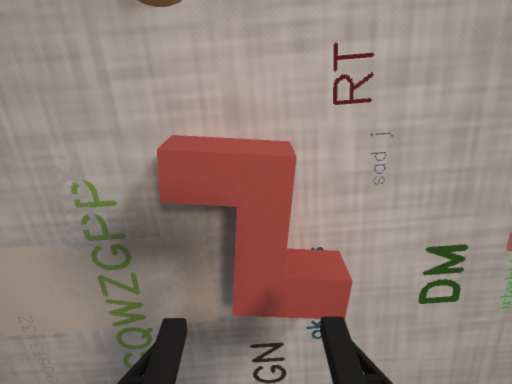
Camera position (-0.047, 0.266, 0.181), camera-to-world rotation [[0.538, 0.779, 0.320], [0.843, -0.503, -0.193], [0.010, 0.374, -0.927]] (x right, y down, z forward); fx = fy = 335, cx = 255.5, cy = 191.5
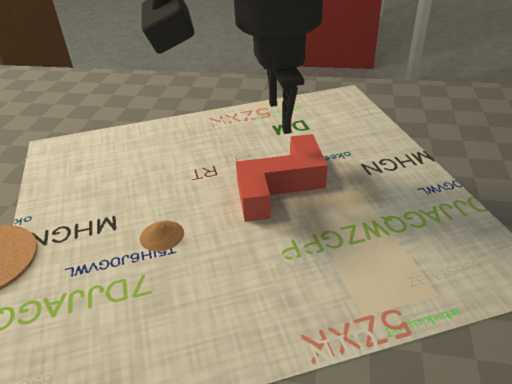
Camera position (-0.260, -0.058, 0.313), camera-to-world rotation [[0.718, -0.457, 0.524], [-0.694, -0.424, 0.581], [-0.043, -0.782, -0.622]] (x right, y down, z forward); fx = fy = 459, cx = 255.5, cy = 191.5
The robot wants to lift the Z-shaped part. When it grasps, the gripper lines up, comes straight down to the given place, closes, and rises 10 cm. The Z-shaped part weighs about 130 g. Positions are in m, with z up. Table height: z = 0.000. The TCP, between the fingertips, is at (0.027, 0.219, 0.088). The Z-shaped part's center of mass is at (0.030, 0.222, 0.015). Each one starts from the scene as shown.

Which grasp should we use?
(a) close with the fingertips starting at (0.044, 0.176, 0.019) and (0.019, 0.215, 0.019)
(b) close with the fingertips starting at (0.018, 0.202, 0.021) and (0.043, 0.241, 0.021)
(b)
